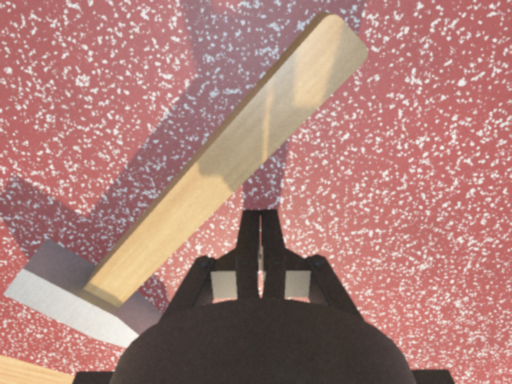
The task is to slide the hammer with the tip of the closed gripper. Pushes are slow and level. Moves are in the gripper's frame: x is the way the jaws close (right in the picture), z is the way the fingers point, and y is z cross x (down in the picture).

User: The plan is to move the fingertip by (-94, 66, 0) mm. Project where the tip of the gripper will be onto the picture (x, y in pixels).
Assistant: (99, 316)

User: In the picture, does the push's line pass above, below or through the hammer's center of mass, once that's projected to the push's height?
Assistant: Below it

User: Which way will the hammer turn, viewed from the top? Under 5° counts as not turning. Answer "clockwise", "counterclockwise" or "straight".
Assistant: clockwise
